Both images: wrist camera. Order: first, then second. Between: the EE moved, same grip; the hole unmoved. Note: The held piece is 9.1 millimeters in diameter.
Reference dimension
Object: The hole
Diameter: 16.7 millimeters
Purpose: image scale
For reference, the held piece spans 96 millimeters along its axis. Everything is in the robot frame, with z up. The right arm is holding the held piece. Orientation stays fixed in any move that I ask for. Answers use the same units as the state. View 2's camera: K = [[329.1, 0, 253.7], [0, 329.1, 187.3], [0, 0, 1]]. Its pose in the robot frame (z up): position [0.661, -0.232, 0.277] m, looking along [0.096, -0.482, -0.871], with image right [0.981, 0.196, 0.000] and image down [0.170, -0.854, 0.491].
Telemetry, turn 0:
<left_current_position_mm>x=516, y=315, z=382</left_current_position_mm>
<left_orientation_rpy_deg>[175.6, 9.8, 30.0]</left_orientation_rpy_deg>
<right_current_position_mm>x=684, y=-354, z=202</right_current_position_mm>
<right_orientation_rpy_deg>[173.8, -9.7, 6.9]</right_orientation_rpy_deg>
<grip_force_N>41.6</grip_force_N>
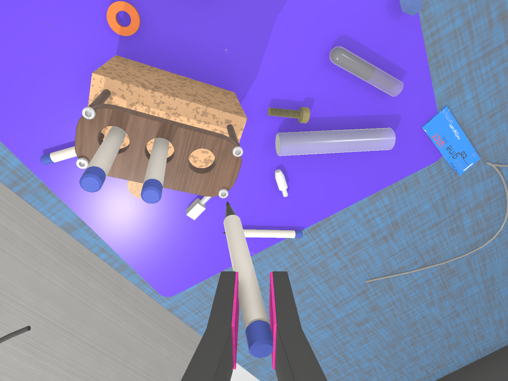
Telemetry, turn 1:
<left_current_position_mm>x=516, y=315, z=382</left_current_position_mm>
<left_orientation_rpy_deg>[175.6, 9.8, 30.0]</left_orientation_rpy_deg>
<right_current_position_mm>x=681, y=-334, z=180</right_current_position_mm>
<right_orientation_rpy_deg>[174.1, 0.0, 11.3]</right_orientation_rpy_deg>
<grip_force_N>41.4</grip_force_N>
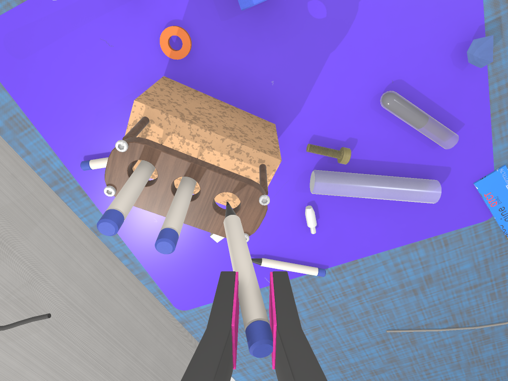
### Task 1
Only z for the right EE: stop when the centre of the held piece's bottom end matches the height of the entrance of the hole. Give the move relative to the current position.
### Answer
x=0, y=0, z=-3

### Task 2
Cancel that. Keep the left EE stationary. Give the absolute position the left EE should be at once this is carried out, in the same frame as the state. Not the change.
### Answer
x=516, y=315, z=382
